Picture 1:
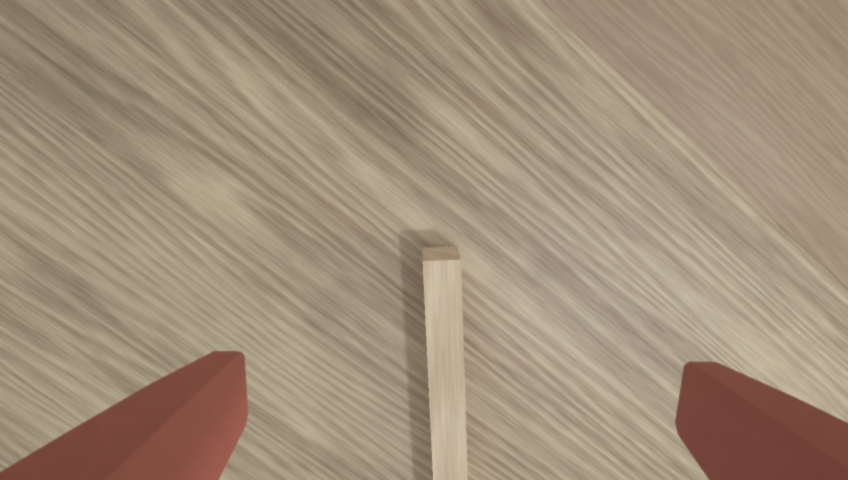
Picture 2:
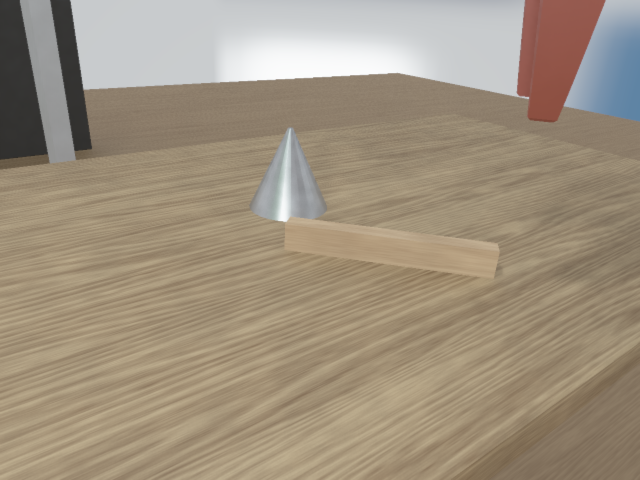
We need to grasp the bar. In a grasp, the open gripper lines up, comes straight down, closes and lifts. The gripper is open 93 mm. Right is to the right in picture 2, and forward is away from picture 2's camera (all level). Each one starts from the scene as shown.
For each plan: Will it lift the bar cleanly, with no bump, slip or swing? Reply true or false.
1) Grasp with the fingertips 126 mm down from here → true
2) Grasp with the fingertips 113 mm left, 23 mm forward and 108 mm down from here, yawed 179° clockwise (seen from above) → false
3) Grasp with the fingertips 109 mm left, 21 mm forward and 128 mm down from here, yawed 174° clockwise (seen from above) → true
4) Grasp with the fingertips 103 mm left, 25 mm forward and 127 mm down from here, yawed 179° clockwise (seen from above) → true
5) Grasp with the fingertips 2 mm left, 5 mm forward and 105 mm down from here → false
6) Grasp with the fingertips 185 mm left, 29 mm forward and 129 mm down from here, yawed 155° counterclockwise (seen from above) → false
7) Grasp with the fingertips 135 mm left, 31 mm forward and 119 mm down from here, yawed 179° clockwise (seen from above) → true
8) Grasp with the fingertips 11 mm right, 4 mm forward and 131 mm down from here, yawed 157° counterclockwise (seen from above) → false
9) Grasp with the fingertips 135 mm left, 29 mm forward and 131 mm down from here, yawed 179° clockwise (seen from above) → true
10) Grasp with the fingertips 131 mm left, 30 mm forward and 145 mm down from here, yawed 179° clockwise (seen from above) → false
